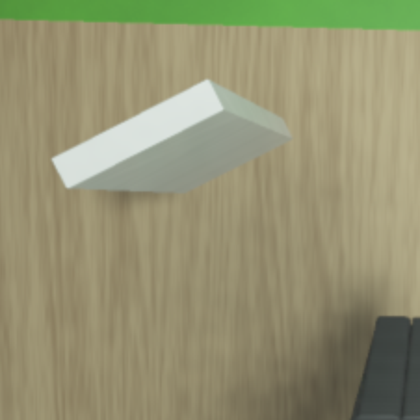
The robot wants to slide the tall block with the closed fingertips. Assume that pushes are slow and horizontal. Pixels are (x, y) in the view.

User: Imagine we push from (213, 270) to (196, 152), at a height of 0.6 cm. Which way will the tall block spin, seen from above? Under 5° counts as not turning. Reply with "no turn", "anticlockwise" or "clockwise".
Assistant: clockwise
